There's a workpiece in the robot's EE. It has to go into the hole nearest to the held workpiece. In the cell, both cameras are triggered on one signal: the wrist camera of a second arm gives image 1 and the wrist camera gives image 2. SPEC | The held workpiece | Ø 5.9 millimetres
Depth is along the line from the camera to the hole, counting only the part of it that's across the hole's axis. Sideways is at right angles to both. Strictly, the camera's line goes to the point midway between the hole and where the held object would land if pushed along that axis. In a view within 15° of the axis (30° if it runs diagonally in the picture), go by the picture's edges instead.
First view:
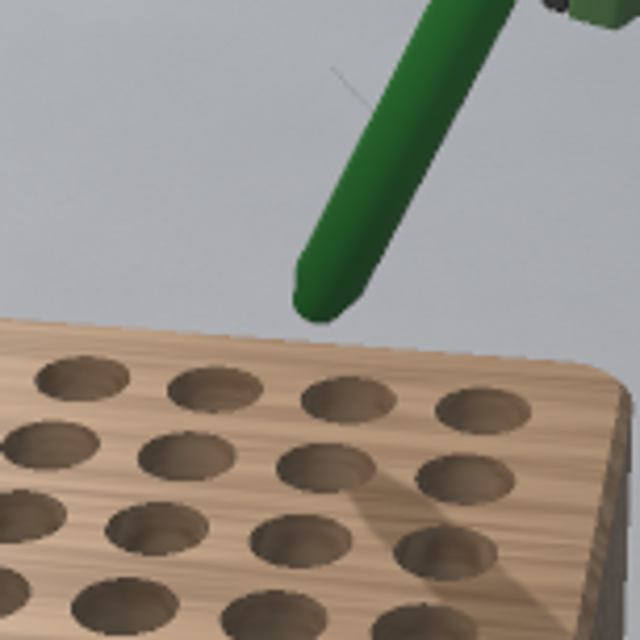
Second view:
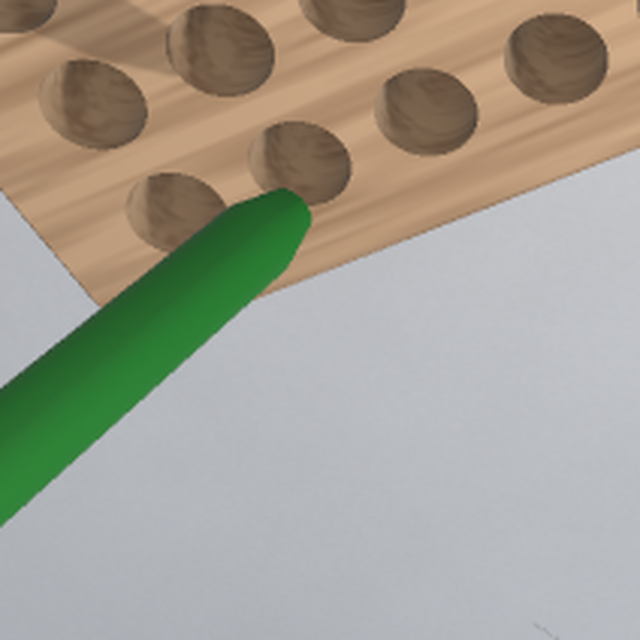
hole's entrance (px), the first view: [348, 400]
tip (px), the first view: [314, 308]
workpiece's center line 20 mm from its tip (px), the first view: [406, 129]
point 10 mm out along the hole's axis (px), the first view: [348, 292]
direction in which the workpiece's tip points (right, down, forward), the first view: [-0.38, 0.74, 0.55]
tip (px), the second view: [290, 210]
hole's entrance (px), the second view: [299, 164]
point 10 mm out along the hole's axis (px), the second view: [263, 245]
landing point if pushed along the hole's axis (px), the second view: [321, 140]
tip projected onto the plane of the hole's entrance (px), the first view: [314, 404]
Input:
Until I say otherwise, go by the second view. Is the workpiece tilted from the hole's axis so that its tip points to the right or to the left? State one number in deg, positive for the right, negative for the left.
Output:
22
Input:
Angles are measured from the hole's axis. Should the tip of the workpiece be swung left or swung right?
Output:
It should be swung left.
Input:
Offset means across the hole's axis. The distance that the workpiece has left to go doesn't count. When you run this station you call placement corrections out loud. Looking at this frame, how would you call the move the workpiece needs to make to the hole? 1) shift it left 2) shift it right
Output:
1
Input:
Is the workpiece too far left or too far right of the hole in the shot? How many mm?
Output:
Right, 1 mm
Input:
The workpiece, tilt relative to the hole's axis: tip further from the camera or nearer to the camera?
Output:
nearer
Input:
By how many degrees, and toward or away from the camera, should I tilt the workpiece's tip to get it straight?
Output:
13 degrees, away from the camera.
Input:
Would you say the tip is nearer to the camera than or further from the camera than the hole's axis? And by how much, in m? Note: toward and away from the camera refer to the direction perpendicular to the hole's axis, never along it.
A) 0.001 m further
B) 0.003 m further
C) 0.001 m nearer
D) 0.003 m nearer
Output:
D
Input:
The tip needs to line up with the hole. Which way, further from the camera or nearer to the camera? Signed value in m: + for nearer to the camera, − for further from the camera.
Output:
-0.003
